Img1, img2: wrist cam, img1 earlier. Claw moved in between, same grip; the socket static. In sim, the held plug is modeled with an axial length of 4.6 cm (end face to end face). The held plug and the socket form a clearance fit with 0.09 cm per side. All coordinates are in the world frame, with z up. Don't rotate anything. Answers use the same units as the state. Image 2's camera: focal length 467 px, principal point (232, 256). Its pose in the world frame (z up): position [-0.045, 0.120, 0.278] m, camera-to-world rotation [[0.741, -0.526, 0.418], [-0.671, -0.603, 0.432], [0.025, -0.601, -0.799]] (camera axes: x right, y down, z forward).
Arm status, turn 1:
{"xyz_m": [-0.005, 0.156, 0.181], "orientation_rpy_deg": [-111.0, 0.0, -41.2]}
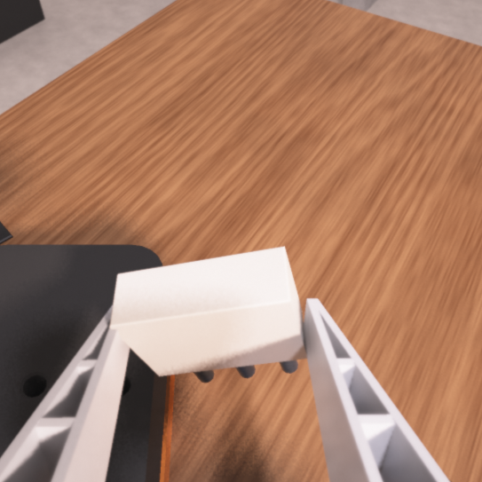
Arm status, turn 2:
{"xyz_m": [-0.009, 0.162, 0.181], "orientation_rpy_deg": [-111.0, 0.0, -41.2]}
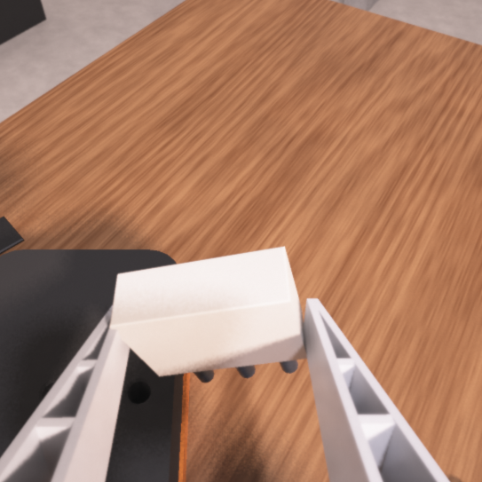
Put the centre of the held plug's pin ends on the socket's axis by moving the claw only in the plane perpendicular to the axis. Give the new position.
[-0.044, 0.187, 0.181]

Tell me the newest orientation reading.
[-111.0, 0.0, -41.2]
